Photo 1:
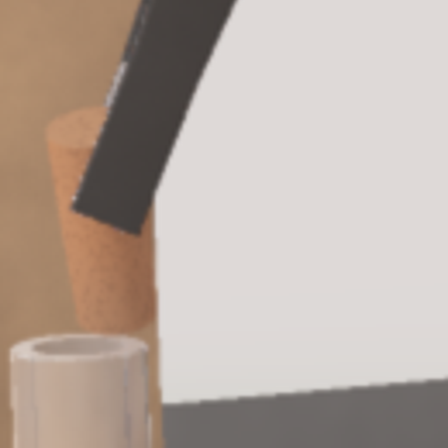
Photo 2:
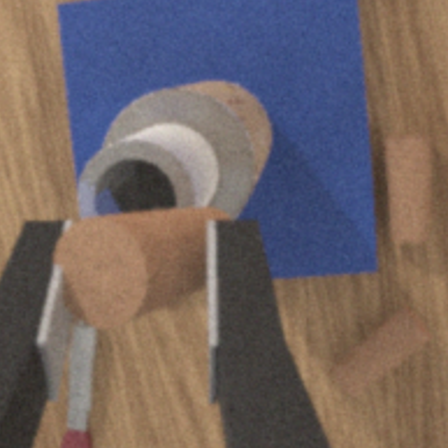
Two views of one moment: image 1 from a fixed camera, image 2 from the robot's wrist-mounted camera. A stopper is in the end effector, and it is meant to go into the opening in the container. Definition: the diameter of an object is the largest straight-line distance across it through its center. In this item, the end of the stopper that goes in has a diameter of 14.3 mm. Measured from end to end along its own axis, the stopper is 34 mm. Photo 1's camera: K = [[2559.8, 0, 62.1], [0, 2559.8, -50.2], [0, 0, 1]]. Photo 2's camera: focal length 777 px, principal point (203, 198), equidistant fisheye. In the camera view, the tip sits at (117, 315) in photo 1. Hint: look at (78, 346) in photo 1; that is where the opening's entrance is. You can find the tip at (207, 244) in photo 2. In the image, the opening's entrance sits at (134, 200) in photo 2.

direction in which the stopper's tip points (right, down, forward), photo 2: [0.44, -0.06, 0.90]

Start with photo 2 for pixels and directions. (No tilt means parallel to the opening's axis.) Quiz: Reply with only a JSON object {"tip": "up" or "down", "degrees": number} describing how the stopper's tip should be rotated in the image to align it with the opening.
{"tip": "up", "degrees": 6}

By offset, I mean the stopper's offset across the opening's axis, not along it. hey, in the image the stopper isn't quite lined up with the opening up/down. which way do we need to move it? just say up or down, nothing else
up

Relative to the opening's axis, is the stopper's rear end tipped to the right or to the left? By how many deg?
left, 18°

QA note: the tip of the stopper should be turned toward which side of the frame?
Left
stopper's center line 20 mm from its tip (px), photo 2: (149, 260)
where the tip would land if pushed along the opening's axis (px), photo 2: (209, 241)
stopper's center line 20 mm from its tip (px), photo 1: (103, 204)
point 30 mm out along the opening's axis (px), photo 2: (86, 238)
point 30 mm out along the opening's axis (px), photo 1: (71, 155)
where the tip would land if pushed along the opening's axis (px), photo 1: (118, 329)

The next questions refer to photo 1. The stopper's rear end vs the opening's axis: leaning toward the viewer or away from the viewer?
toward

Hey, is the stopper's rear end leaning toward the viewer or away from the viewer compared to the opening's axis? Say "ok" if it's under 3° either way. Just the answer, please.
toward
